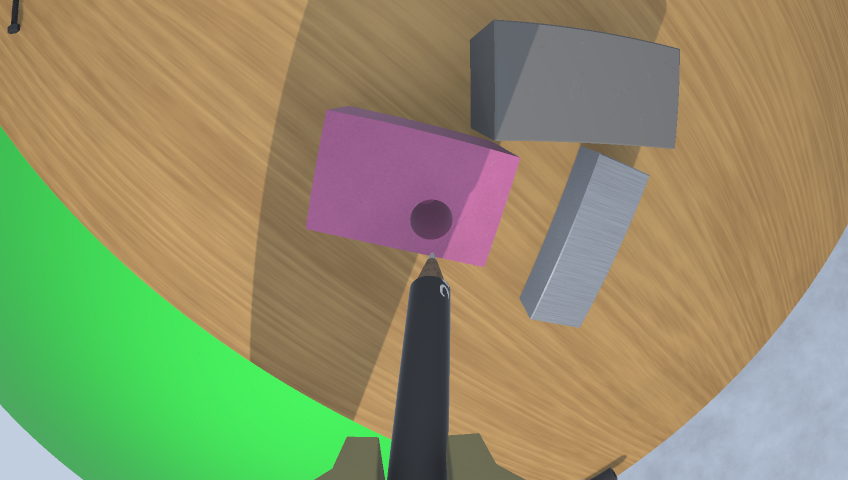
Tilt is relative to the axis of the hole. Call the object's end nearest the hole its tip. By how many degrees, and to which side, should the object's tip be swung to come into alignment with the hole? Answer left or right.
8 degrees, left
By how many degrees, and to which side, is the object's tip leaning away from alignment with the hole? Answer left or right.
8 degrees, right
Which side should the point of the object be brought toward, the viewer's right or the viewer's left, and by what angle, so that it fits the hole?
The viewer's left, 8°
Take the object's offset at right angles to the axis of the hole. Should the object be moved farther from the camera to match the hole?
No
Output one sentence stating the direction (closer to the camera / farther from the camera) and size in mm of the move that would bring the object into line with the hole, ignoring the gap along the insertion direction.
Move it 11.5 mm closer to the camera.
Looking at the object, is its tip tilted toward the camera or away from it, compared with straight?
toward
